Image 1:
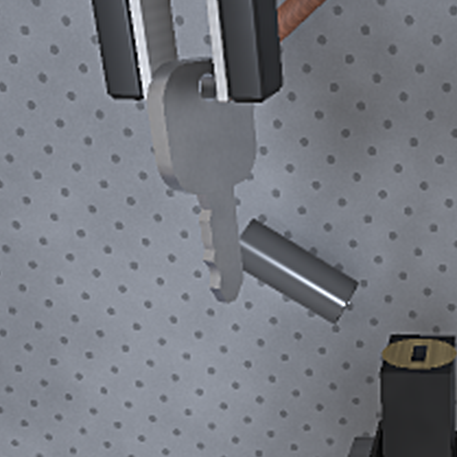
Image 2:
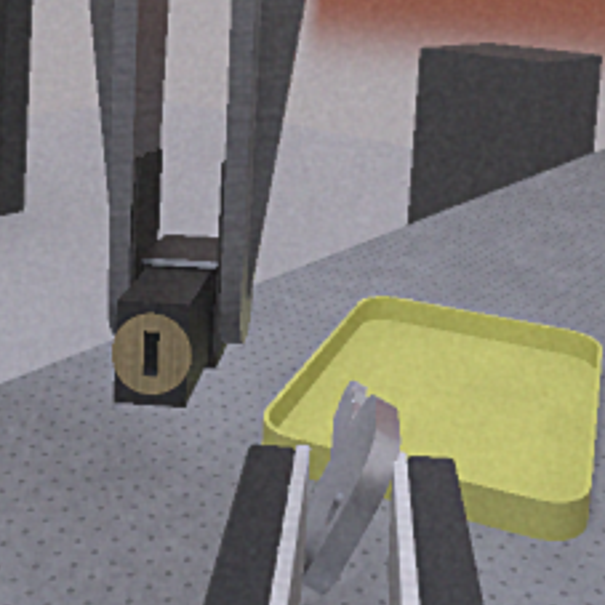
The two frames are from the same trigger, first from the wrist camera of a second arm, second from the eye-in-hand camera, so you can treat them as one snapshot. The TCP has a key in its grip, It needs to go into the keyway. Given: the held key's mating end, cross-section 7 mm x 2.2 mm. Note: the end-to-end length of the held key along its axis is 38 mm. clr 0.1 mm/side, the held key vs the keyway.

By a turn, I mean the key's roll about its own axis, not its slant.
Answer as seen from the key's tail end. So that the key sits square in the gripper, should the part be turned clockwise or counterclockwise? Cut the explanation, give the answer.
counterclockwise
